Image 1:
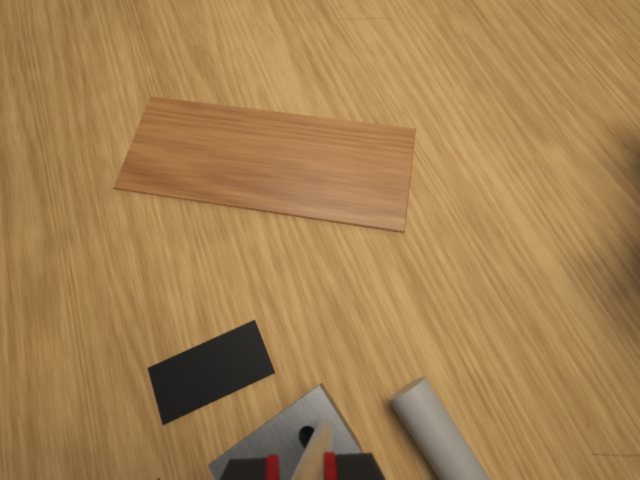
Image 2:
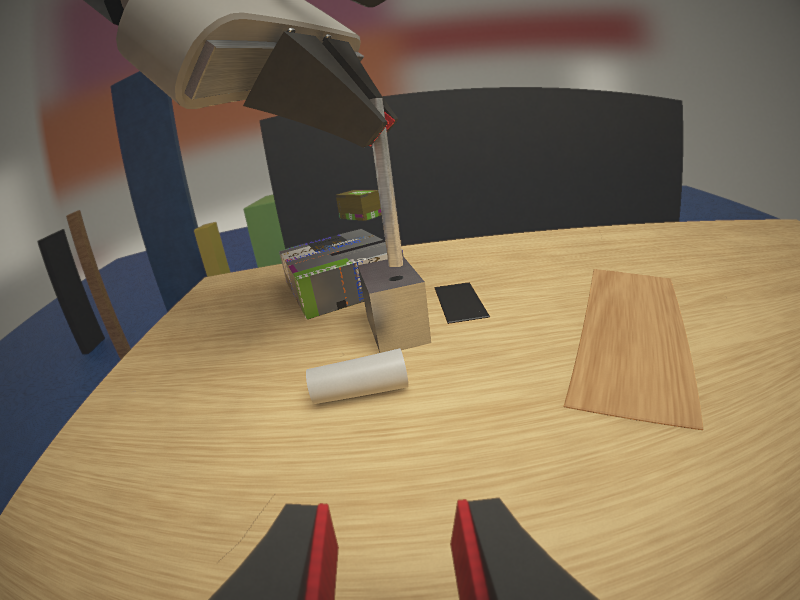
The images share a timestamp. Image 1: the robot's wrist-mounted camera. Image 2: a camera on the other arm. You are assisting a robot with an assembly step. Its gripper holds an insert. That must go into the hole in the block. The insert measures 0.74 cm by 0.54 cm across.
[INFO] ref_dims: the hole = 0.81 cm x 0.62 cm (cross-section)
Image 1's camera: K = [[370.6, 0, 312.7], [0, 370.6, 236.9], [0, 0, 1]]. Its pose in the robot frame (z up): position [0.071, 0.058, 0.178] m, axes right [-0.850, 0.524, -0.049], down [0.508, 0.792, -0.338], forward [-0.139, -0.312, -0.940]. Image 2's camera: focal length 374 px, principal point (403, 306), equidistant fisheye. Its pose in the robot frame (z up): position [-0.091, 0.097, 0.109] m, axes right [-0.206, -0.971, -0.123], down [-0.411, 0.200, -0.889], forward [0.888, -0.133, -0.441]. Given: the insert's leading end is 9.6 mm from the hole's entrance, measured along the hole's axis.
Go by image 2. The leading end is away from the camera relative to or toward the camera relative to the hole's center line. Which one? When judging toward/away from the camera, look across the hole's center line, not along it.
Toward
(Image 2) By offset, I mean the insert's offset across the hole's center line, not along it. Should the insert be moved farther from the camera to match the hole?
Yes
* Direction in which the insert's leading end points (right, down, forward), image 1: [0.08, 0.33, 0.94]
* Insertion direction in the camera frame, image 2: [0.12, 0.89, 0.44]
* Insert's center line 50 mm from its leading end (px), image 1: (313, 472)
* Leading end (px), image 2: (395, 265)
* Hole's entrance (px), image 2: (396, 278)
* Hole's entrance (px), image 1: (309, 438)
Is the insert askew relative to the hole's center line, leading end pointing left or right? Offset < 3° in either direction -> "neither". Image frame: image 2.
neither
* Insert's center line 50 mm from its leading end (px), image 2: (382, 164)
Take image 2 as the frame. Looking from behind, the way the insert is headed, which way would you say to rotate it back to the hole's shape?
Counterclockwise.
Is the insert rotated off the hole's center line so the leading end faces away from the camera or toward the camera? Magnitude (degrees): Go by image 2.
Toward, 2°
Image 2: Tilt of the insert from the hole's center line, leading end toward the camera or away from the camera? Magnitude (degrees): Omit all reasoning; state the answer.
Toward, 2°
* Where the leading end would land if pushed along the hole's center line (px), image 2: (398, 282)
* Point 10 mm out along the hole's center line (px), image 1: (307, 443)
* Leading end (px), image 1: (325, 431)
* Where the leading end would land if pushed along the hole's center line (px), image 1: (325, 427)
